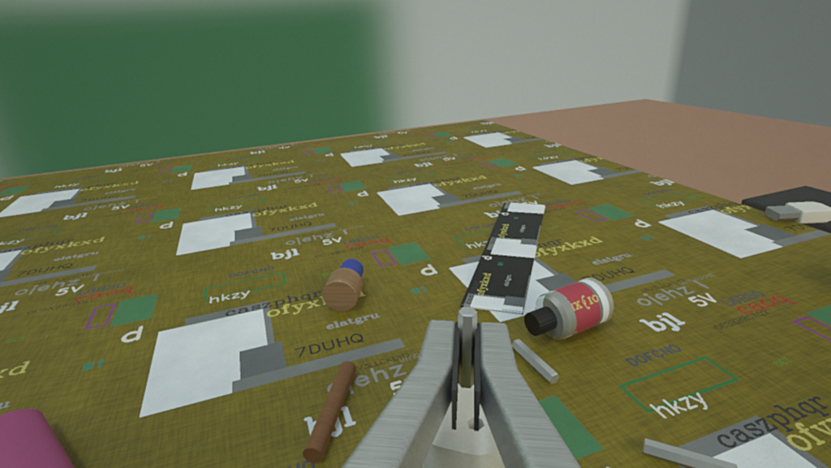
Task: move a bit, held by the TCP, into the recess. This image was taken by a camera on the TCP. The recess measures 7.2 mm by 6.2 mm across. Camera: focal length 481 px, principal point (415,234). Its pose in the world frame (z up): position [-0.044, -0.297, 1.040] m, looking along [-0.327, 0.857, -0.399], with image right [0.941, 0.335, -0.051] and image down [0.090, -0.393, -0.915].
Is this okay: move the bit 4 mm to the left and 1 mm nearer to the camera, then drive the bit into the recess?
Not yet. That move goes the wrong way. Roll the bit 13 degrees clockwise, as seen from its tail end. Move the bit 4 mm to the right and 1 mm nearer to the camera. Then slide it straight in.
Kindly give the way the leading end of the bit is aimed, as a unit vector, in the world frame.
[-0.03, 0.01, -1.00]
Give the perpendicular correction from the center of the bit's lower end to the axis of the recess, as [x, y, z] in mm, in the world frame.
[3.6, 0.2, 0.0]
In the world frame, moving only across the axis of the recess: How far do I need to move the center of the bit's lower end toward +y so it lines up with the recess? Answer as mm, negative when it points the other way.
0
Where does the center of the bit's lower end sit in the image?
(466,383)
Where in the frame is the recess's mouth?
(475,423)
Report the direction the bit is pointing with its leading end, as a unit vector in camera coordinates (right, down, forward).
[0.03, 0.91, 0.42]
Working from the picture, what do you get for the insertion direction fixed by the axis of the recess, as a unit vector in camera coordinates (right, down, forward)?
[0.05, 0.92, 0.40]
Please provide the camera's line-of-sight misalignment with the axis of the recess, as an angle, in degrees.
45 degrees
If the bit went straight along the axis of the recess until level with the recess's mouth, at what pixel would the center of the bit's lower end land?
(466,422)
